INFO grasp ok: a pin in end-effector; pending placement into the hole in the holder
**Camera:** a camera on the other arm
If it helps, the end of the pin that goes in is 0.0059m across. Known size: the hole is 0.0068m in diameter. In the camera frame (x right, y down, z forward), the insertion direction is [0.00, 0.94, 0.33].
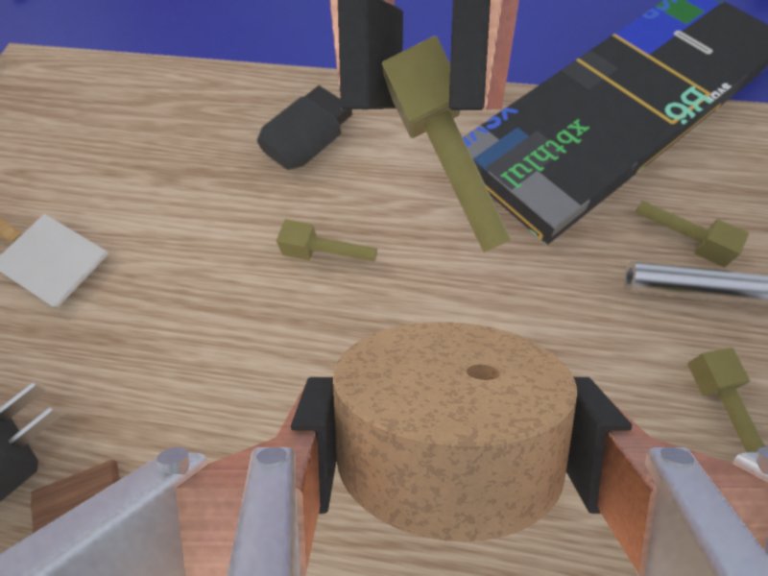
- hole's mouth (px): (483, 370)
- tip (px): (497, 246)
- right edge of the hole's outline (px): (500, 372)
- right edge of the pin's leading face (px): (511, 239)
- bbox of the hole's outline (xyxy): [466, 362, 500, 378]
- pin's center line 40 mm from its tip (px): (410, 63)
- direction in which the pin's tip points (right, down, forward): [0.43, 0.90, -0.02]
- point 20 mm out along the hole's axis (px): (489, 277)
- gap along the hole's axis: 25 mm
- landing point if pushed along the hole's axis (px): (488, 360)
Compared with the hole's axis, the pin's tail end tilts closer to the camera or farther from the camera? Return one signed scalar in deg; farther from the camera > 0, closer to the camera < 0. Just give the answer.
+15
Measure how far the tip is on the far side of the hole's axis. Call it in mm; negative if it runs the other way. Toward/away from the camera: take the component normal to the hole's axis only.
+5
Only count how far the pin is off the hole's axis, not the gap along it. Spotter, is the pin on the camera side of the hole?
No
